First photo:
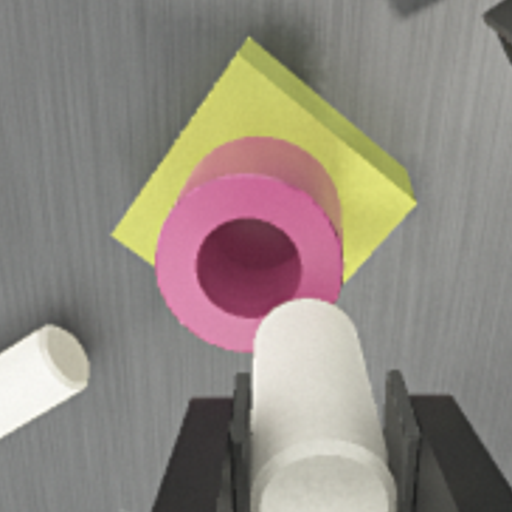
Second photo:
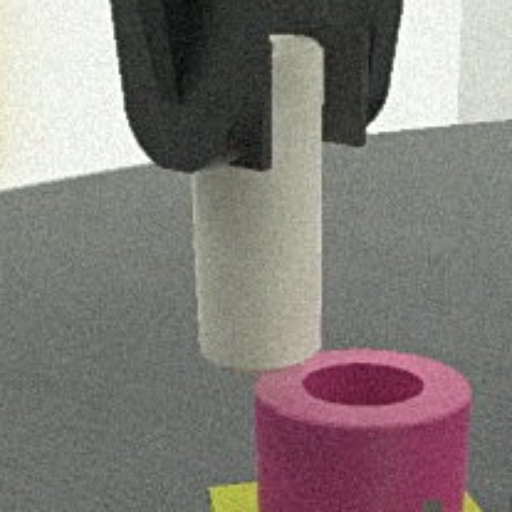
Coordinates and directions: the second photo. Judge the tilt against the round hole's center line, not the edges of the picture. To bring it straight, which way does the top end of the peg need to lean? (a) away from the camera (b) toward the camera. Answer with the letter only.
a
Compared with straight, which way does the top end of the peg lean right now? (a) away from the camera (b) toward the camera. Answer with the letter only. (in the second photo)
b
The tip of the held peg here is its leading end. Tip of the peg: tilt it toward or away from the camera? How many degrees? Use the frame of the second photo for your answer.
Toward, 5°
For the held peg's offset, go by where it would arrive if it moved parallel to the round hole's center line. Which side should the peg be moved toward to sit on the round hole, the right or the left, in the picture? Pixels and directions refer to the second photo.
right
